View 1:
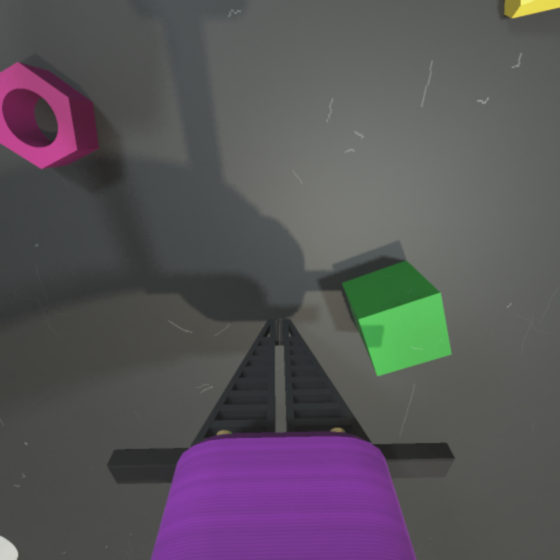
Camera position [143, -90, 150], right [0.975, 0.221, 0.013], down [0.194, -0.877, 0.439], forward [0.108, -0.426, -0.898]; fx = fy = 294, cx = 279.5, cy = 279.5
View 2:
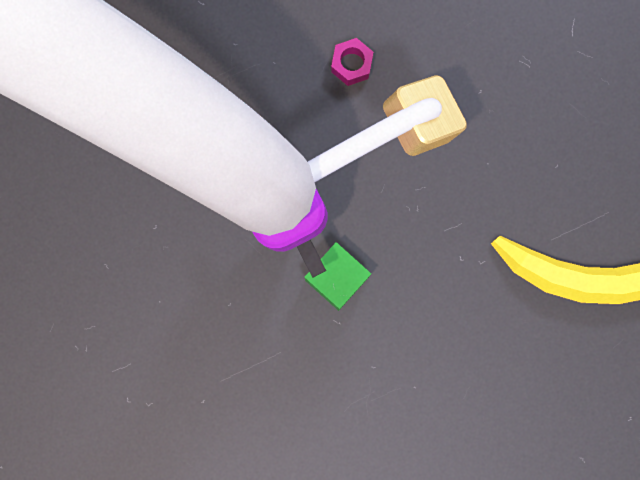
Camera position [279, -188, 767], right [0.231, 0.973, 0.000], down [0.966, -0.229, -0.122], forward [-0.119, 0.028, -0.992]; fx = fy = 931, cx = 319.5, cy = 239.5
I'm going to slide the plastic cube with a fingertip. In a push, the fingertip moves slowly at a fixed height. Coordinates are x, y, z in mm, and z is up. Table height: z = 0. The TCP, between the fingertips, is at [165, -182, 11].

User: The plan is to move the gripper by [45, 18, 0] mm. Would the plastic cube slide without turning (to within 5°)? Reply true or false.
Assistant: true

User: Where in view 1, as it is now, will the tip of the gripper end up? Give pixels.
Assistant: [365, 310]

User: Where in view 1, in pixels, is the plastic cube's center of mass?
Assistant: [392, 316]

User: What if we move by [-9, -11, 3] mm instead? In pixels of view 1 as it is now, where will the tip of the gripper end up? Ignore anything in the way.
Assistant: [260, 338]

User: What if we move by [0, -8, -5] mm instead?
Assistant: [276, 328]

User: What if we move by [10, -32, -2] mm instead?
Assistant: [283, 366]
